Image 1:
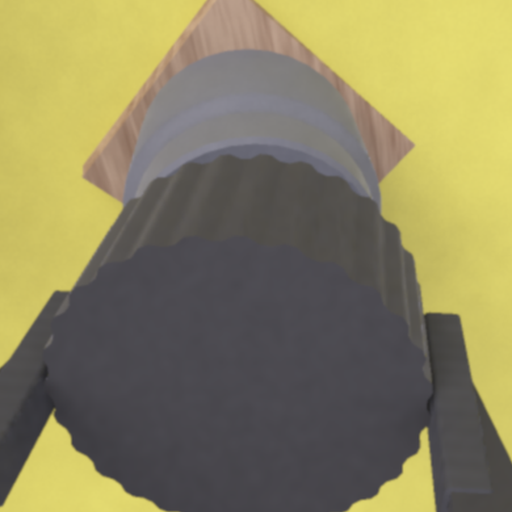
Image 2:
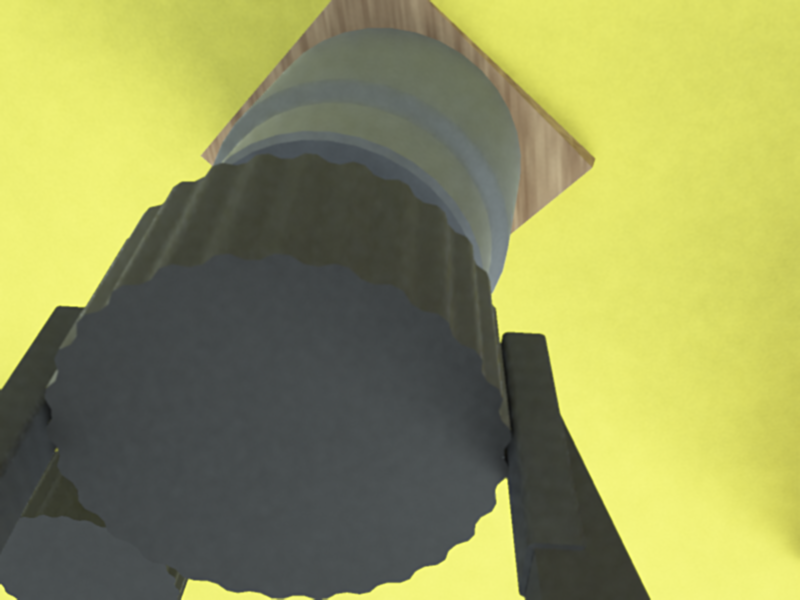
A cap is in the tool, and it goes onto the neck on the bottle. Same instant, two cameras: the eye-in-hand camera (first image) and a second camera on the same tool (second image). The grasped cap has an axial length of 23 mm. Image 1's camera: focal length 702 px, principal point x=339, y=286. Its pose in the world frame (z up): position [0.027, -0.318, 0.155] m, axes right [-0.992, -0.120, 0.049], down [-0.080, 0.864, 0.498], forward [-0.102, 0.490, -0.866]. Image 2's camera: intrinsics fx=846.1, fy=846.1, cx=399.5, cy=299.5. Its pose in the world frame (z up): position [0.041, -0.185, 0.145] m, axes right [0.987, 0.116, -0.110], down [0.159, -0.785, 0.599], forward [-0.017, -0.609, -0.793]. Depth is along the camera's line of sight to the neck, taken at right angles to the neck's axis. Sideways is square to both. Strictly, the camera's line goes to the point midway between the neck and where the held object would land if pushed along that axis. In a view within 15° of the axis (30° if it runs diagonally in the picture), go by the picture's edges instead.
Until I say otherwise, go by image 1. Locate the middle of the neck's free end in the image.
x=257, y=259
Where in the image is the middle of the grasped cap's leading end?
x=260, y=303
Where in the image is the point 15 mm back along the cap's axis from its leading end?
x=247, y=363
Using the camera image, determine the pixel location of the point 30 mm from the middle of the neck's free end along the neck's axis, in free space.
x=264, y=371
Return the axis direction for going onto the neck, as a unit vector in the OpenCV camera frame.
[-0.13, -0.55, 0.82]
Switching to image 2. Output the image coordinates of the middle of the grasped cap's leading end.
x=305, y=330
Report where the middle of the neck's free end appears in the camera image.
x=330, y=278
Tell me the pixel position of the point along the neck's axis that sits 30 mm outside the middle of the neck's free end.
x=266, y=410
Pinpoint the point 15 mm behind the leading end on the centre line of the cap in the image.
x=289, y=403
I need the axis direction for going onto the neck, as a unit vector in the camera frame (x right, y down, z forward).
[0.19, -0.54, 0.82]
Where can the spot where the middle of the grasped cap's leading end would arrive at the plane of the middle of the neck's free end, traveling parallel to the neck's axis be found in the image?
x=330, y=278
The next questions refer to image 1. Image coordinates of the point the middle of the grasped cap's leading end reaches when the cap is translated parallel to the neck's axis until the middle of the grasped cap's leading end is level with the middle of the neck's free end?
x=257, y=259
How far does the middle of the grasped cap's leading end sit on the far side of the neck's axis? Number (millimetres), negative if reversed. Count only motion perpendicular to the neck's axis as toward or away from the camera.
0
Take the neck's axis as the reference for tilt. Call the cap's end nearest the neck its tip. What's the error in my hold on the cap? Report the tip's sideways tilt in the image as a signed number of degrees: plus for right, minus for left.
9°
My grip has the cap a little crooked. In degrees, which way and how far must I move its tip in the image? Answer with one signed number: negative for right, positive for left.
9°
